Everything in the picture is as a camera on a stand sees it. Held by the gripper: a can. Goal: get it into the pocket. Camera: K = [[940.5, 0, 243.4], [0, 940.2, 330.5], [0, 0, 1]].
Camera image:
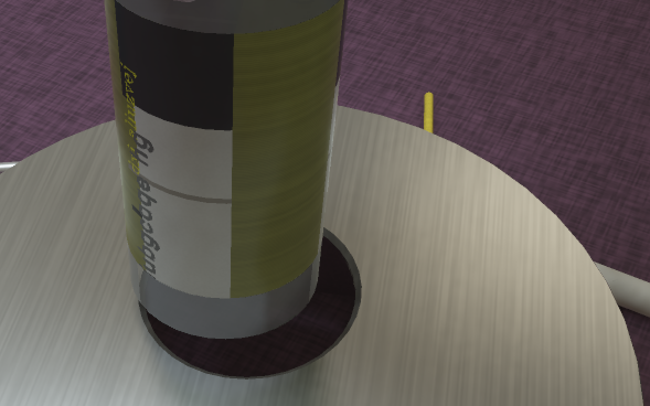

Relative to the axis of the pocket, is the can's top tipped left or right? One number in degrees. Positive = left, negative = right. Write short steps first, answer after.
Leading end at [224, 273]
50 mm back along its center line: [225, 156]
If it were straight, that would be at [214, 166]
The difference has a component of 11.2 px right
At about 3.27 px/mm, that's 11.2 / 3.27 = 3.4 mm
Its top leans asin(3.4 / 50) = 4° that way, so its leading end points left
Final answer: -4
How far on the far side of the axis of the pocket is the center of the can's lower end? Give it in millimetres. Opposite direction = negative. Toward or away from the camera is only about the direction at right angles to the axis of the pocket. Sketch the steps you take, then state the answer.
Leading end at [224, 273], pocket at [249, 287]
Gap along the axis ≈ 3.5 mm
Pushed straight in, it lands at [224, 280]
Its miss has a component of 8.5 px to the far side
Scale that way ≈ 2.19 px/mm
Offset = 8.5 / 2.19 = 3.9 mm
Final answer: 3.9
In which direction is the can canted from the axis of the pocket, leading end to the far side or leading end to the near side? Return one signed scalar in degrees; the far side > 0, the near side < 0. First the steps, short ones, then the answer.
Leading end at [224, 273]
50 mm back along its center line: [225, 156]
If it were straight, that would be at [214, 166]
The difference has a component of 9.9 px to the far side
At about 2.24 px/mm, that's 9.9 / 2.24 = 4.4 mm
Its top leans asin(4.4 / 50) = 5° that way, so its leading end points to the near side
Final answer: -5
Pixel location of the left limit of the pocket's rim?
[144, 294]
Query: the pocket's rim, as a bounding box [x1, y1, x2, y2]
[145, 211, 355, 373]
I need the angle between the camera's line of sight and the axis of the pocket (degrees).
40°
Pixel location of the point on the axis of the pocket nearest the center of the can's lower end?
[249, 280]
